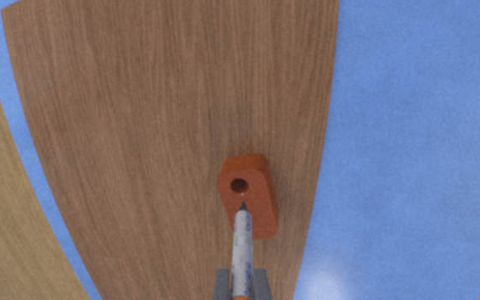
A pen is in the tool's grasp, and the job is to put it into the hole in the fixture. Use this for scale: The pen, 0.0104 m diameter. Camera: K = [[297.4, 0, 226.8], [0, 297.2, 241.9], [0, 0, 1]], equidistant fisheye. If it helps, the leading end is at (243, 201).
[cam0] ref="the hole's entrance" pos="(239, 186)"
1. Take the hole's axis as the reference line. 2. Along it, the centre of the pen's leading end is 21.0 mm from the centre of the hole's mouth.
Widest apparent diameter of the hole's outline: 18 px
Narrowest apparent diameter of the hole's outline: 15 px
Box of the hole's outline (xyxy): [230, 179, 248, 194]
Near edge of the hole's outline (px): (241, 179)
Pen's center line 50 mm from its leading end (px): (242, 241)
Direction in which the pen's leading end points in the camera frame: [0.05, -0.57, 0.82]
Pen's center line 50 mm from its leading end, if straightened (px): (231, 250)
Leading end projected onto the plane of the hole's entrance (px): (247, 185)
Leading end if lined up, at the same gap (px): (234, 202)
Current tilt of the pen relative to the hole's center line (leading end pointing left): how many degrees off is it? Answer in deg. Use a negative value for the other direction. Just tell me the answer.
+6
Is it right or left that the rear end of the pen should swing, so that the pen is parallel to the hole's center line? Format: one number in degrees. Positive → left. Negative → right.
+6
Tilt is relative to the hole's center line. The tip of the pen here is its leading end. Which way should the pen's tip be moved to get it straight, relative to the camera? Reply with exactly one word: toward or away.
toward
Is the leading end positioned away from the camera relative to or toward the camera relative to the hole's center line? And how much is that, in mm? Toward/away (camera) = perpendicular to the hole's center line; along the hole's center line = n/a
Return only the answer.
Toward, 2.9 mm
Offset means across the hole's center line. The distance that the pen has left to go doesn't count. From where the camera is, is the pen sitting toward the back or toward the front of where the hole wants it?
front
